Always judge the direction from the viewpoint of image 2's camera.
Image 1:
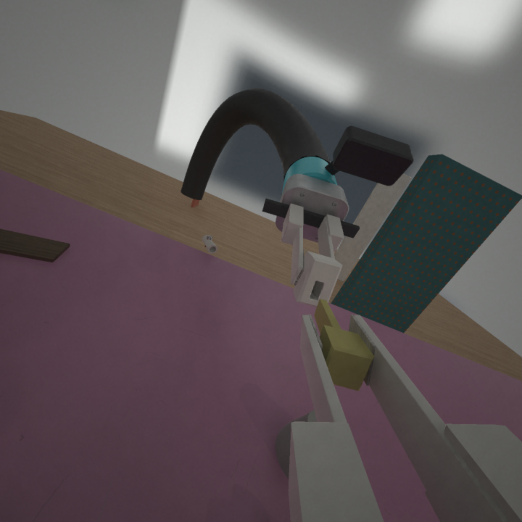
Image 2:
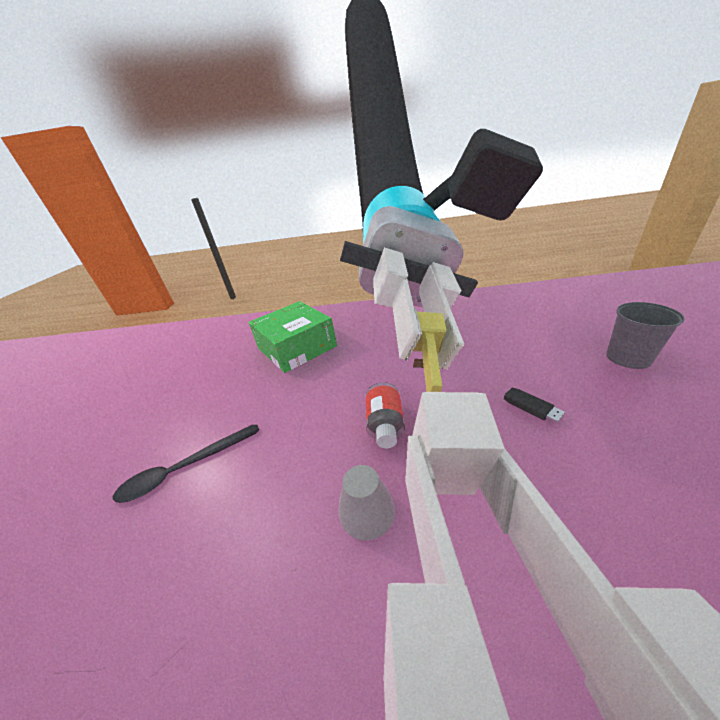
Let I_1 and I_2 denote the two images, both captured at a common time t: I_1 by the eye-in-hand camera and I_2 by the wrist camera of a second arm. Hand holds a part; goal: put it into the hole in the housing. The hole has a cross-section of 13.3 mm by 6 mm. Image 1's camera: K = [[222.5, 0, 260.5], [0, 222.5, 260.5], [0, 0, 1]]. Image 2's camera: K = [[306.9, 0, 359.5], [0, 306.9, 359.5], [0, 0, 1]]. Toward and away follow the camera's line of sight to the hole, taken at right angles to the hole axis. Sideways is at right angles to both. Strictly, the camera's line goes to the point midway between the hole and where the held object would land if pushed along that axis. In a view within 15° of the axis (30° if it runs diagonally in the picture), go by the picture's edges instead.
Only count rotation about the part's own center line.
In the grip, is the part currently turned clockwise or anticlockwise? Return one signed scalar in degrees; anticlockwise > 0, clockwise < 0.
+14

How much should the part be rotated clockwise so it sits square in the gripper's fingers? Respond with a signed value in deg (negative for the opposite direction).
+14
